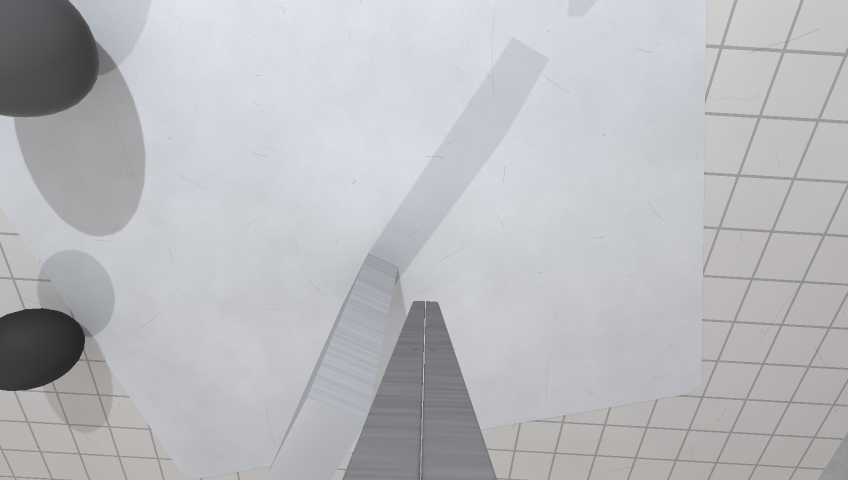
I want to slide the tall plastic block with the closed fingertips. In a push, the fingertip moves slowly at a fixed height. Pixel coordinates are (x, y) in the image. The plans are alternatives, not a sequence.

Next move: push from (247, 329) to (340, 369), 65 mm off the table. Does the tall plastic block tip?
Yes

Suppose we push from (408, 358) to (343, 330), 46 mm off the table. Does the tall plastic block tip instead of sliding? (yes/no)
yes
